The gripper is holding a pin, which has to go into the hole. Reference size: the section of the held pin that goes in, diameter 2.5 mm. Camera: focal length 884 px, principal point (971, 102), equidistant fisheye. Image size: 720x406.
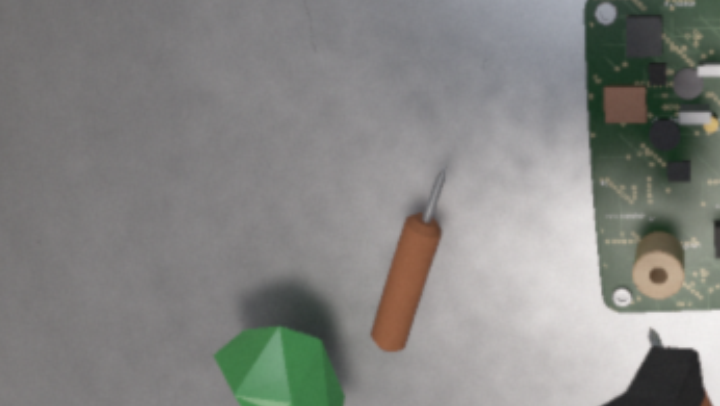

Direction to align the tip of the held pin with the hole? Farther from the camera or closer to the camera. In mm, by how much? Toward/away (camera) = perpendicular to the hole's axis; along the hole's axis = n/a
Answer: closer, 0.3 mm

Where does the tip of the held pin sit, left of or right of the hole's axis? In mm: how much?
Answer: left, 0.9 mm

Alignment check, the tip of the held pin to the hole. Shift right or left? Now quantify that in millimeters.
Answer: right, 0.9 mm

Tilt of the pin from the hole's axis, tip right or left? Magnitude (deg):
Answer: left, 13°

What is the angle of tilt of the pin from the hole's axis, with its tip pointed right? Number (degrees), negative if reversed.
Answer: -13

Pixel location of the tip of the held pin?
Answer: (650, 327)

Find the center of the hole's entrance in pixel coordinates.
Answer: (658, 275)

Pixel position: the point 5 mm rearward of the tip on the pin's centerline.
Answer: (654, 338)

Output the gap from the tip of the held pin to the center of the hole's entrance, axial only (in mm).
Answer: 25.6 mm

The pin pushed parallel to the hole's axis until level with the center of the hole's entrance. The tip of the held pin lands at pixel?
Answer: (654, 276)

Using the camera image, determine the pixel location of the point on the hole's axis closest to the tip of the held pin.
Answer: (654, 327)
